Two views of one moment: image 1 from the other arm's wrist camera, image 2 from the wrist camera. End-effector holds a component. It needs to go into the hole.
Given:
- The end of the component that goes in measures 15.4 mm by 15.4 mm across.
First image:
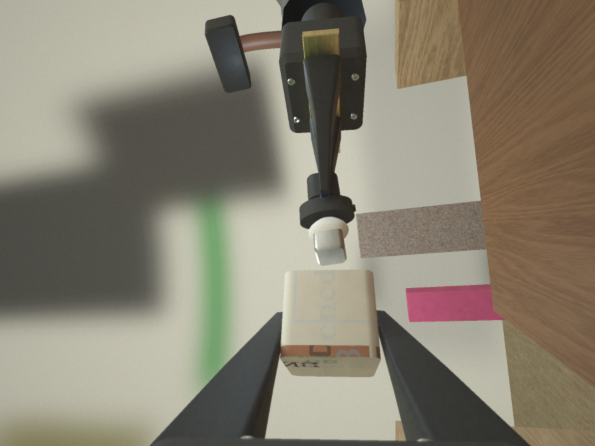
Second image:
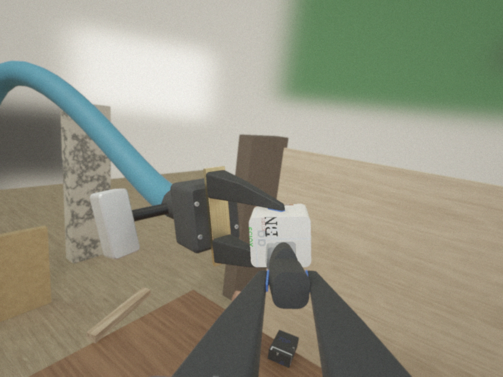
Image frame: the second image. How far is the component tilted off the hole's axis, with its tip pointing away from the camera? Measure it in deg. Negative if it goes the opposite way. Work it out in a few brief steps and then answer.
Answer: If it were straight, the component would be seen about 24° from end-on
It's seen about 20° from end-on
Its back end leans 24 - 20 = 4° closer to the camera, so its tip points farther from the camera
Answer: 4

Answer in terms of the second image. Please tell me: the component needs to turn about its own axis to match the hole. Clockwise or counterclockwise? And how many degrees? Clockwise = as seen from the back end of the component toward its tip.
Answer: 6 degrees counterclockwise

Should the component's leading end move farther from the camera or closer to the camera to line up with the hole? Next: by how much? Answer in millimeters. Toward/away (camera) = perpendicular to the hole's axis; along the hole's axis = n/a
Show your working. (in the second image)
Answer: The second image: tip at (276, 253), hole at (285, 251)
The first image: tip at (331, 257), hole at (344, 291)
Let g be the gap along the axis, d the offset away from the second image's camera, and s the offset to the right in the second image
s ≈ -6.2 mm
In the second image it looks 0.9 mm out along the axis: 0.4 g + 0.92 d + 0.03 s = 0.9
In the first image it looks 17.6 mm out along the axis: 0.93 g + 0.01 d - 0.37 s = 17.6
Solving: g = 16.5 mm, d = -6.0 mm
Answer: 6.0 mm farther

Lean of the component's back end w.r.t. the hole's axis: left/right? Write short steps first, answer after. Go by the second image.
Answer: Tip at (276, 253)
50 mm back along its center line: (289, 285)
If it were straight, that would be at (274, 292)
The difference has a component of 14.5 px right
At about 1.94 px/mm, that's 14.5 / 1.94 = 7.5 mm
Its back end leans asin(7.5 / 50) = 9° that way, so its tip points left
Answer: Right

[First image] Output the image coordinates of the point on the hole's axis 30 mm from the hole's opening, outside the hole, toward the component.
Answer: (342, 239)

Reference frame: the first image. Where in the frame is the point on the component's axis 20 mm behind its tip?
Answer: (327, 227)

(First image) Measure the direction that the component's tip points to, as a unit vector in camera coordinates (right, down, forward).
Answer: [0.03, 0.75, -0.67]

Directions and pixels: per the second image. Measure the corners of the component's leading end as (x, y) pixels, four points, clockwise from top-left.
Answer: (267, 243), (286, 243), (285, 262), (266, 262)

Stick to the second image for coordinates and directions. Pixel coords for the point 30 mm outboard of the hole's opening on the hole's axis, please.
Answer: (285, 270)

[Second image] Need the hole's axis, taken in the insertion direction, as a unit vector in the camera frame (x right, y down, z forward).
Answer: [0.10, -0.20, 0.97]

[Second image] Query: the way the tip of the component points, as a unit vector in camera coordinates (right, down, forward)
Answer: [-0.05, -0.12, 0.99]

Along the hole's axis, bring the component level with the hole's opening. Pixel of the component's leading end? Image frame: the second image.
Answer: (276, 243)

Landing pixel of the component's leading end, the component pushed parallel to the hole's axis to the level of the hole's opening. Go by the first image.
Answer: (331, 287)

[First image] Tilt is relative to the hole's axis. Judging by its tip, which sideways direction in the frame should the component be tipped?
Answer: Left
